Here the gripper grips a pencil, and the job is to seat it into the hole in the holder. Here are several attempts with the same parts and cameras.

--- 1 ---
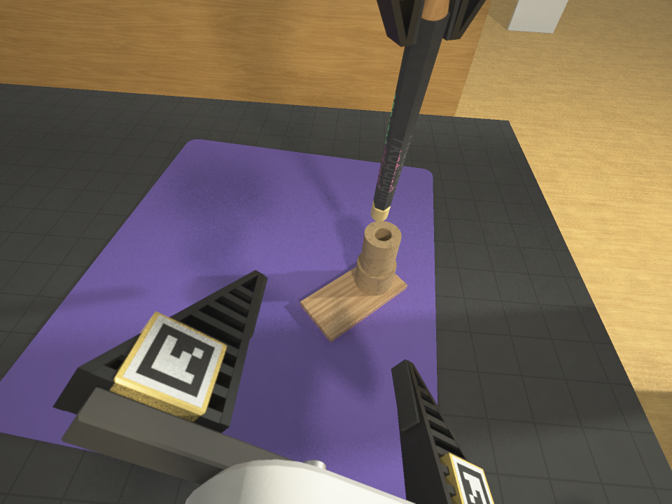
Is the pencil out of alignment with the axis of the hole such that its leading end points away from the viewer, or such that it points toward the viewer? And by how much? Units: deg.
away, 19°
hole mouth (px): [383, 234]
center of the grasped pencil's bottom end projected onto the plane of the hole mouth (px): [375, 233]
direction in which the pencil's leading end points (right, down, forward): [0.00, 0.35, 0.94]

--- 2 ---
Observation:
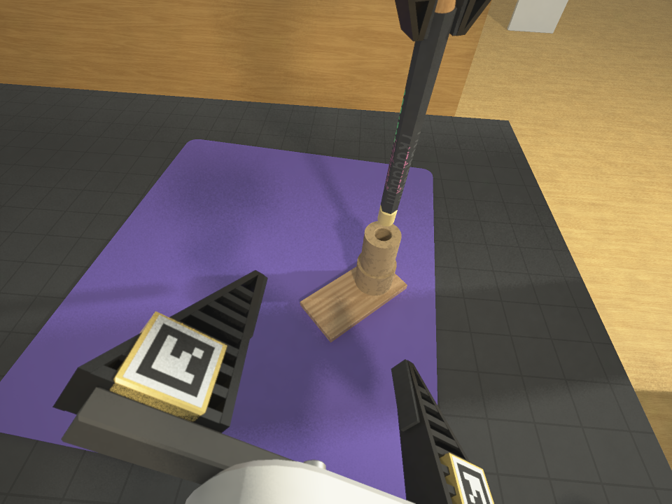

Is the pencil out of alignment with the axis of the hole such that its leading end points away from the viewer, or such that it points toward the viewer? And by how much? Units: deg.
away, 13°

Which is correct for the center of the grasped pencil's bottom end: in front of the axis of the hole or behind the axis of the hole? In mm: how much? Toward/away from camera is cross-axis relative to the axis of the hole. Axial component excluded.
behind, 1.5 mm
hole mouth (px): [383, 234]
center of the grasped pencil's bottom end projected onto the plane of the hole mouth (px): [383, 232]
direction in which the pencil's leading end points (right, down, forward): [-0.01, 0.45, 0.89]

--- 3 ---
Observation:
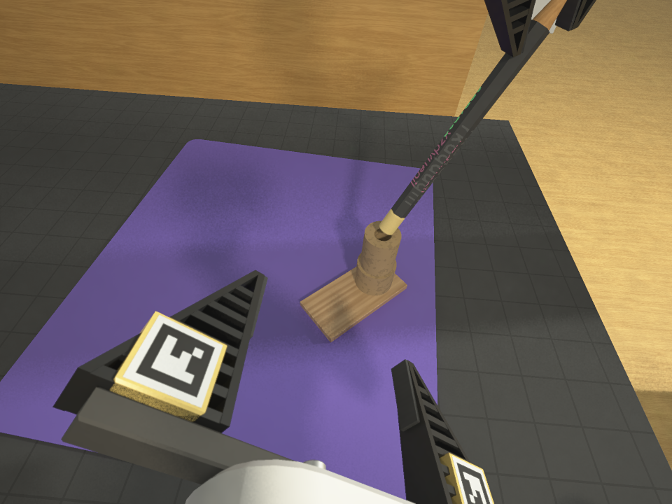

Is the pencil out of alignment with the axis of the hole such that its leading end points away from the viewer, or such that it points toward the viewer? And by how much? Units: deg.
toward, 18°

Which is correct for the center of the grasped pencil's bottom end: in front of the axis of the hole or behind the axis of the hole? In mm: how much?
in front, 1.2 mm
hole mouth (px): [383, 234]
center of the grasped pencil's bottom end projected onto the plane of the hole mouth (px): [384, 235]
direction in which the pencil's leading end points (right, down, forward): [-0.47, 0.69, 0.55]

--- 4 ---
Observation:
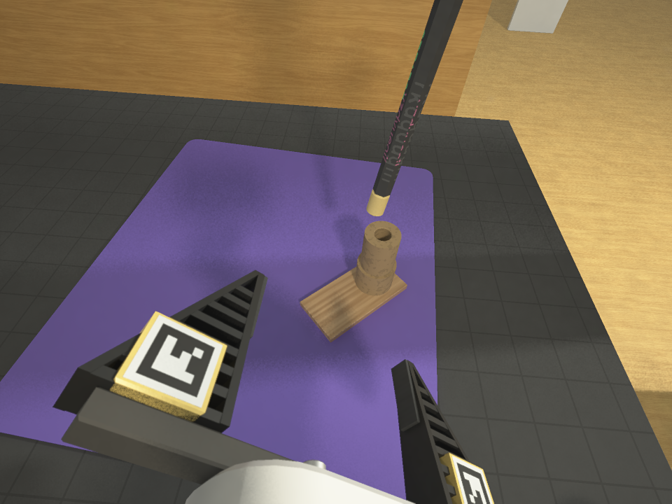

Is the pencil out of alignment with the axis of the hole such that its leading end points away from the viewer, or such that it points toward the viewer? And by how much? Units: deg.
toward, 7°

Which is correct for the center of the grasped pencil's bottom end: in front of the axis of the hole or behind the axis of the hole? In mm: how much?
in front, 5.0 mm
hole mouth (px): [383, 234]
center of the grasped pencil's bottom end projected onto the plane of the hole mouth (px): [369, 237]
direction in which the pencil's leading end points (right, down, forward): [-0.19, 0.69, 0.69]

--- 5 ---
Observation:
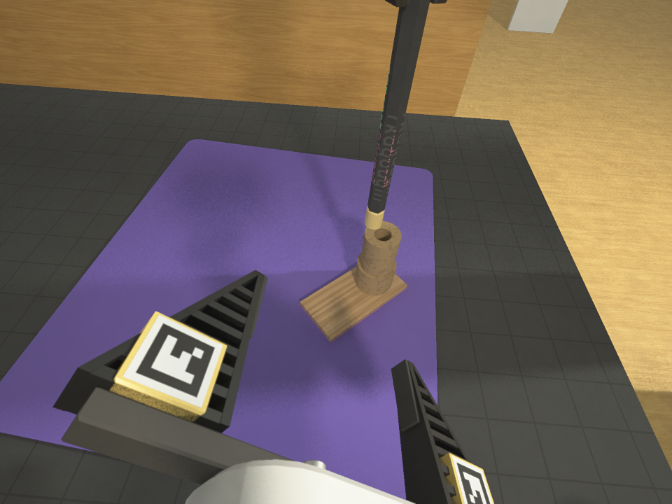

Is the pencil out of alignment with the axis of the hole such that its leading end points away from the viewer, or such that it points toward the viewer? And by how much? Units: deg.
away, 1°

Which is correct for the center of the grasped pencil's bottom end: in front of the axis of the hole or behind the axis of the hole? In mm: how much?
in front, 4.4 mm
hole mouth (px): [383, 234]
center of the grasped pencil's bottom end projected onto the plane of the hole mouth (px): [370, 237]
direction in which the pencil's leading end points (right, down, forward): [-0.04, 0.61, 0.79]

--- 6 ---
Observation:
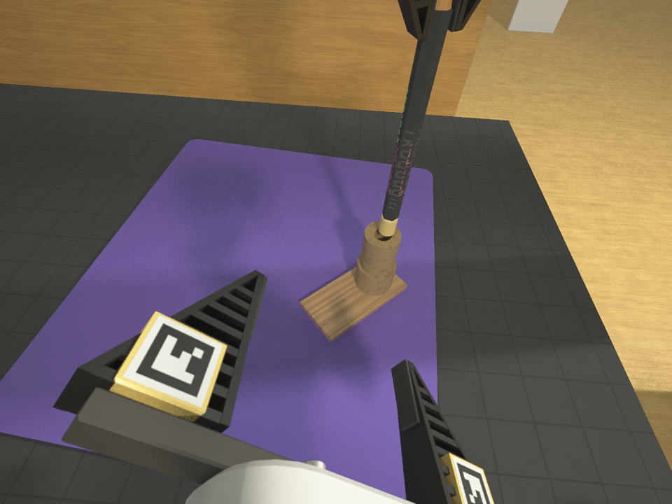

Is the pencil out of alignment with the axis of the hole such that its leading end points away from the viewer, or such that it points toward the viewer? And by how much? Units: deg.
0°

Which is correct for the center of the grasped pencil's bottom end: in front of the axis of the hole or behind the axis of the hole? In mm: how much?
behind, 2.0 mm
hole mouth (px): [383, 234]
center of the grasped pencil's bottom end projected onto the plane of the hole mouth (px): [386, 232]
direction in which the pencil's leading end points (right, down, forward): [-0.04, 0.63, 0.78]

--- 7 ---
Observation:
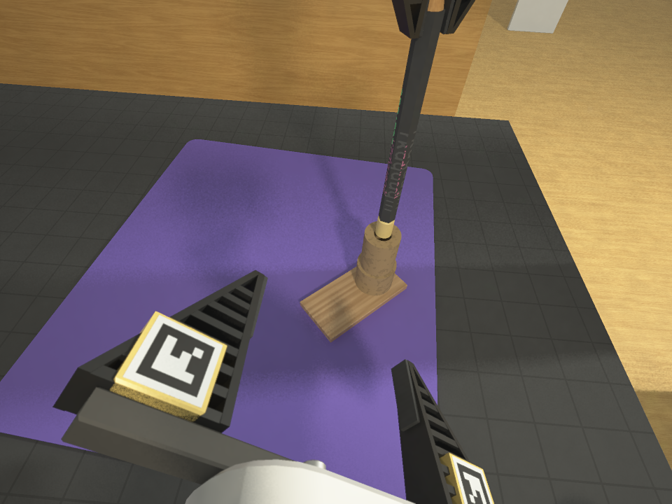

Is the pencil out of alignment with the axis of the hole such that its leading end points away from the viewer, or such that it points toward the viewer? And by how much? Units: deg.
0°

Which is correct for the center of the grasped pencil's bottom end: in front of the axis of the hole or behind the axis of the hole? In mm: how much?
0.0 mm
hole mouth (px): [383, 234]
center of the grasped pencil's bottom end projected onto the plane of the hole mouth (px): [383, 234]
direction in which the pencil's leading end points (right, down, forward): [-0.04, 0.63, 0.77]

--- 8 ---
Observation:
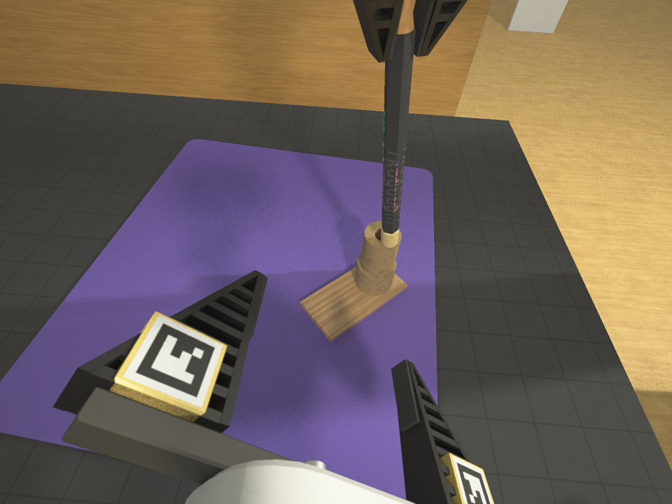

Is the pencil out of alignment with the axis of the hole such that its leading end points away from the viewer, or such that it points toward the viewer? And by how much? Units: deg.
away, 7°

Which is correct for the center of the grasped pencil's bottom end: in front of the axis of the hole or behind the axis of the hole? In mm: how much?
in front, 5.9 mm
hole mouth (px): [383, 234]
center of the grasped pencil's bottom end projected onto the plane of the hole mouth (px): [389, 242]
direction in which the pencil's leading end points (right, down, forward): [0.10, 0.56, 0.82]
